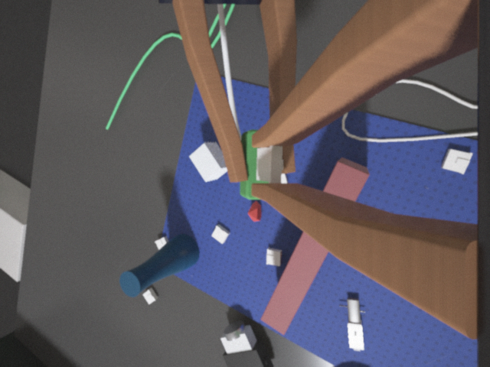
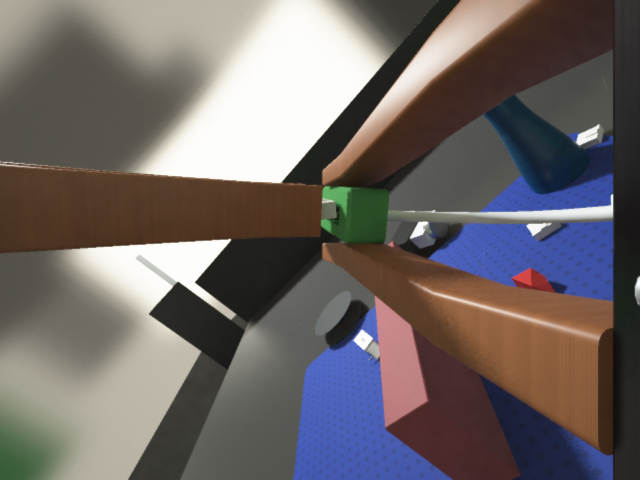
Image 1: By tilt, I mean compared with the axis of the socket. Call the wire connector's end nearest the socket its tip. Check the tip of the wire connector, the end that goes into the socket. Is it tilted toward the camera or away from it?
Toward the camera
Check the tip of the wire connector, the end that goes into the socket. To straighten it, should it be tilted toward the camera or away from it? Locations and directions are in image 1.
Away from it
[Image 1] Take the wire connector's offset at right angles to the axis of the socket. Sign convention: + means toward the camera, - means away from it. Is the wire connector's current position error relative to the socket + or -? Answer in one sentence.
The error is +.
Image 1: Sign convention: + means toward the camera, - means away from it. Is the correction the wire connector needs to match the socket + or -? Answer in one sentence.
The correction is -.
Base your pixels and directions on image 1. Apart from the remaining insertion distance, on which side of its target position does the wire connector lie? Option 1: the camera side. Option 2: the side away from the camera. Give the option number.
1
